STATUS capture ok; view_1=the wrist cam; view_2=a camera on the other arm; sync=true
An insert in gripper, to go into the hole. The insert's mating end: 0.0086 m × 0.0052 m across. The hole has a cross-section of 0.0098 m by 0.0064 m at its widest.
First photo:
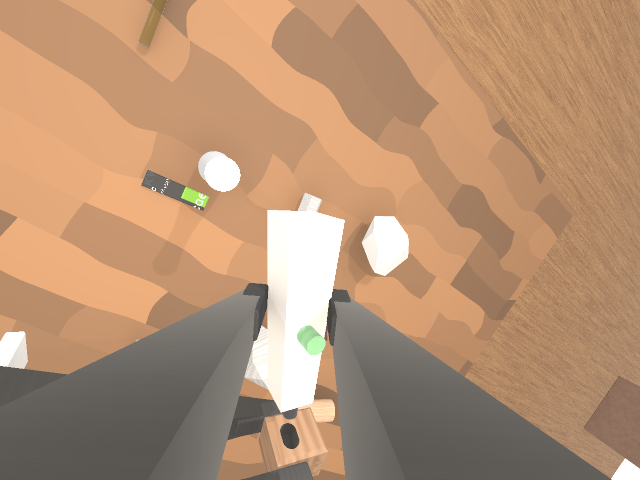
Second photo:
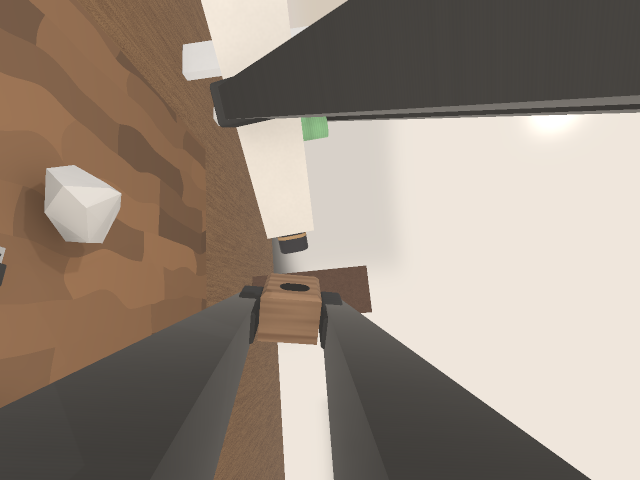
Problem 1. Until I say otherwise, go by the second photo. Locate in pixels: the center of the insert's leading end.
(294, 250)
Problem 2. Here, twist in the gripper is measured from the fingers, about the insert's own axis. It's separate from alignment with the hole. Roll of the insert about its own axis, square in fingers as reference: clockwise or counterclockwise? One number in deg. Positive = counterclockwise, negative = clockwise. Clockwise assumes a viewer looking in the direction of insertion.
26
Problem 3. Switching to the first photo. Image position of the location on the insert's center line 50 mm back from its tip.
(299, 277)
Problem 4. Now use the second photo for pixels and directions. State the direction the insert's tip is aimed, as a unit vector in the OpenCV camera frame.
[0.16, 0.95, 0.28]
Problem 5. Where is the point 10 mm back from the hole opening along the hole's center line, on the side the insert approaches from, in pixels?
(297, 257)
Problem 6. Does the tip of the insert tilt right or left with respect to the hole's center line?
Right
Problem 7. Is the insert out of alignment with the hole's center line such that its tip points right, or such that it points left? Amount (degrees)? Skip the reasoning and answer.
Right, 15 degrees
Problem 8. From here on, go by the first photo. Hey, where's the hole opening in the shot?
(289, 435)
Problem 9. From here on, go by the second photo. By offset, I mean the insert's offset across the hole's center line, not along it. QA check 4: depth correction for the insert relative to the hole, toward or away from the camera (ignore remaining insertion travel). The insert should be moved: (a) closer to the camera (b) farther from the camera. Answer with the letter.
b
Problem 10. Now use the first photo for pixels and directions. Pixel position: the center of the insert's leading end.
(288, 411)
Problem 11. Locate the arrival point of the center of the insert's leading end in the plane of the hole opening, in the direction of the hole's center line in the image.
(280, 434)
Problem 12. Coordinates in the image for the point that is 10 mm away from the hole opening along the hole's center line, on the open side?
(295, 418)
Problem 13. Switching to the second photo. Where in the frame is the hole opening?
(294, 287)
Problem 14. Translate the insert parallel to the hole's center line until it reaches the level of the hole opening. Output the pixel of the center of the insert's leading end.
(291, 290)
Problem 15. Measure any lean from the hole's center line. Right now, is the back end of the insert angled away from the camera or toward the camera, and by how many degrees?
Toward the camera, 3 degrees
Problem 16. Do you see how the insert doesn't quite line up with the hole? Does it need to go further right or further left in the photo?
It needs to go further right.
